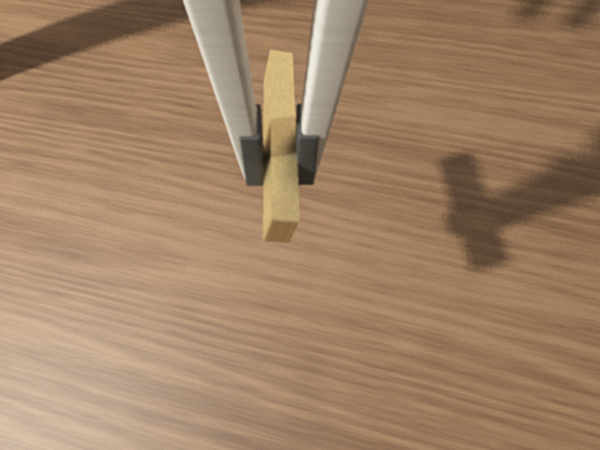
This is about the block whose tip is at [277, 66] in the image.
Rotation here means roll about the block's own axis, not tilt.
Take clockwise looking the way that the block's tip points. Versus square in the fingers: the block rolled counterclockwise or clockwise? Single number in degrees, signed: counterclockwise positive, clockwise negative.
-11.7

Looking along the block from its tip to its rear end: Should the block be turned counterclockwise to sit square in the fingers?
no

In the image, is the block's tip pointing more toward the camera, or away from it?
away
